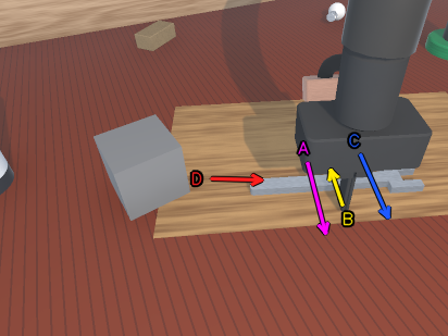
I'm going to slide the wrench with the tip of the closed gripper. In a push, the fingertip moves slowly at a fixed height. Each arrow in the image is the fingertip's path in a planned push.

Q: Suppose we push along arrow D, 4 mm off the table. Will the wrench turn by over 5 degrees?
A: No.
